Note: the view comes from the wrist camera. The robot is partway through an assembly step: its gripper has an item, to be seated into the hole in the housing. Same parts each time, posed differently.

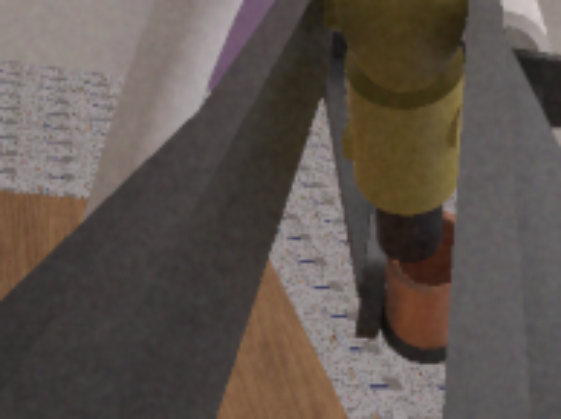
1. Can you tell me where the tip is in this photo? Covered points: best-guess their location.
[409, 234]

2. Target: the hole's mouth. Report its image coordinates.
[433, 250]

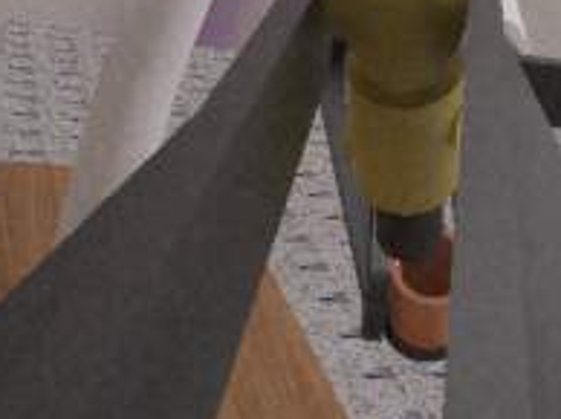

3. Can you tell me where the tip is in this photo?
[409, 234]

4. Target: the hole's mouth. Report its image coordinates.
[433, 264]

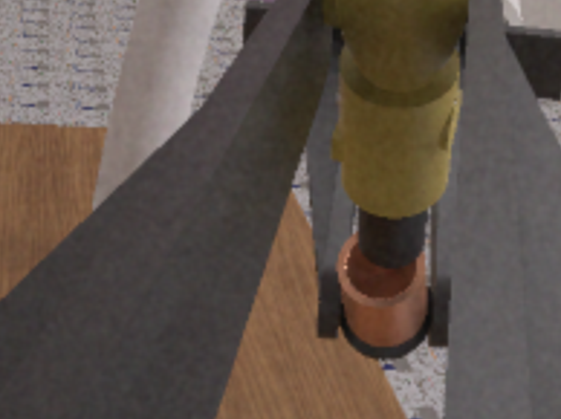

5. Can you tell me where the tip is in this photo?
[391, 240]

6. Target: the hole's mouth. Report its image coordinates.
[381, 264]

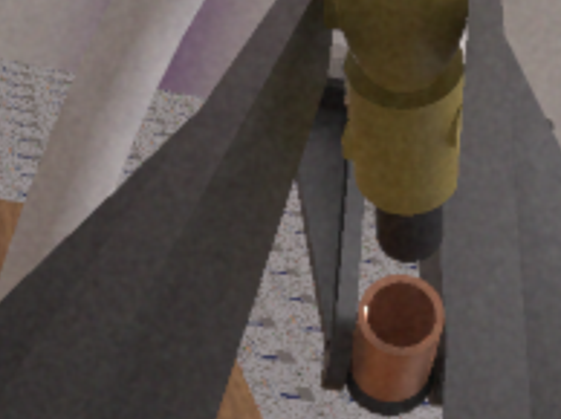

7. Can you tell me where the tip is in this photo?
[409, 234]

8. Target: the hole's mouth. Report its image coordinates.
[401, 313]

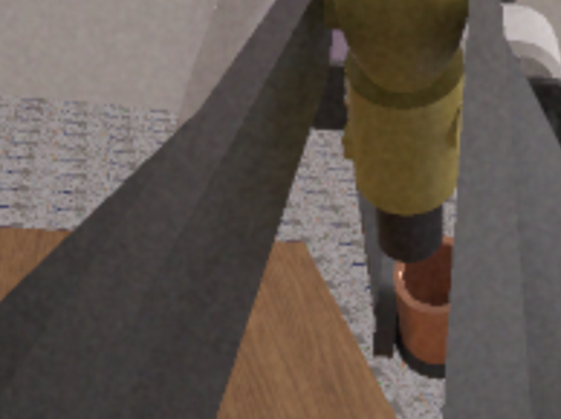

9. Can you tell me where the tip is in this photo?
[409, 234]

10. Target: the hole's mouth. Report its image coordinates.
[436, 273]

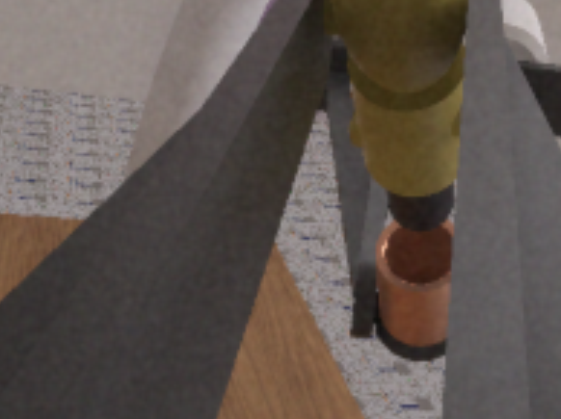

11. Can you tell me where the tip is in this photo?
[421, 202]

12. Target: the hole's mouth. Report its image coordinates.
[420, 250]

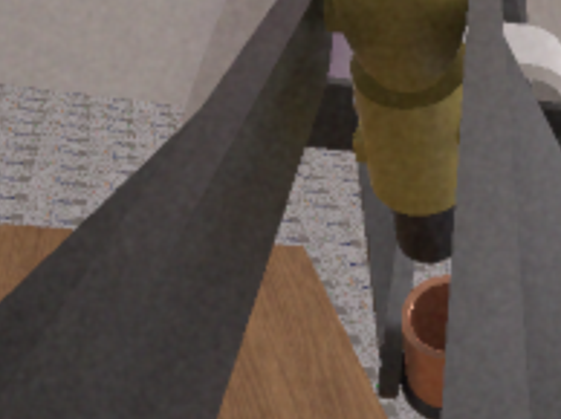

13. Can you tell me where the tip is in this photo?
[430, 235]

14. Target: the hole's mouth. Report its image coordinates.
[446, 315]

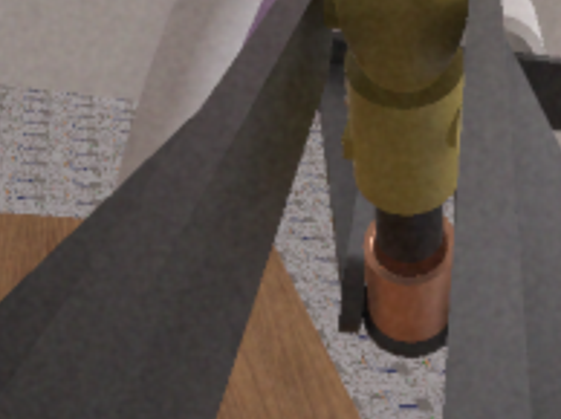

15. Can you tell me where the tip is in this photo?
[409, 234]

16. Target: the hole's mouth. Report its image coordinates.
[410, 242]
